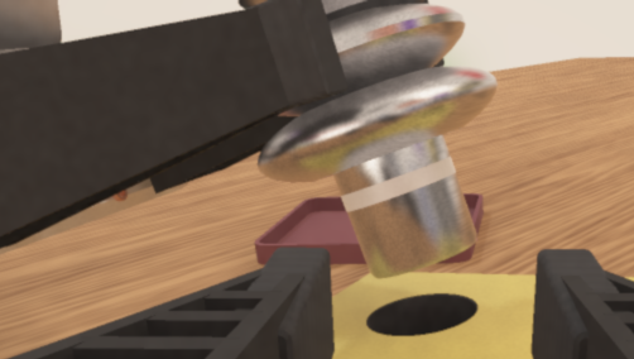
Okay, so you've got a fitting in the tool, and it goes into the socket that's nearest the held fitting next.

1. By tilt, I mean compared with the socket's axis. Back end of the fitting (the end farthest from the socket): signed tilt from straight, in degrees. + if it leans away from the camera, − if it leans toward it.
8°
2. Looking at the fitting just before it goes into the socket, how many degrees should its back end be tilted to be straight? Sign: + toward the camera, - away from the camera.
+8°
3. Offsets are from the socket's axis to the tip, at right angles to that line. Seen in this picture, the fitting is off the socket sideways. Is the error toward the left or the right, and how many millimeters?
Toward the right, 2.6 mm
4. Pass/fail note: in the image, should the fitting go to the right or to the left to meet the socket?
To the left
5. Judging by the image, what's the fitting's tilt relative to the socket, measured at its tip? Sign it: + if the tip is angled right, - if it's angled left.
11°
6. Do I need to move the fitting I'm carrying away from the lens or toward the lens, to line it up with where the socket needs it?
I need to move it away from the lens.
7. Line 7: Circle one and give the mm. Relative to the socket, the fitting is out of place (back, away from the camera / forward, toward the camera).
Forward, toward the camera, 1.9 mm
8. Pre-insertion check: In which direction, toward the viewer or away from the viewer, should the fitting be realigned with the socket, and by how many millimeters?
Away from the viewer, 1.9 mm
